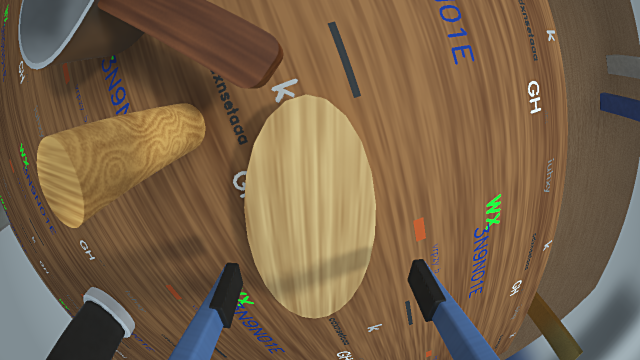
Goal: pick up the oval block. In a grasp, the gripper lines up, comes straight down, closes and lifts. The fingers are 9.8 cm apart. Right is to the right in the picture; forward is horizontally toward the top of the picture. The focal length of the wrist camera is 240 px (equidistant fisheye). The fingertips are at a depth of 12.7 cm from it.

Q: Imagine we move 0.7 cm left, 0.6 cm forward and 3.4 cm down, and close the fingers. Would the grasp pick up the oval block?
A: Yes

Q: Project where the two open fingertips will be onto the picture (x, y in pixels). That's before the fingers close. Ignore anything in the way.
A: (241, 232) and (385, 231)

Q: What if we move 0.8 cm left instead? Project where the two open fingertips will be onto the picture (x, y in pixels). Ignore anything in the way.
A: (228, 272) and (396, 271)

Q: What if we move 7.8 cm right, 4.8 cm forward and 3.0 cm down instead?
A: (374, 174) and (498, 175)

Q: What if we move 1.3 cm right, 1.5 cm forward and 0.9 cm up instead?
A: (257, 265) and (442, 257)

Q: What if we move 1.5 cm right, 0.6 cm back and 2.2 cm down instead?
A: (272, 258) and (416, 253)
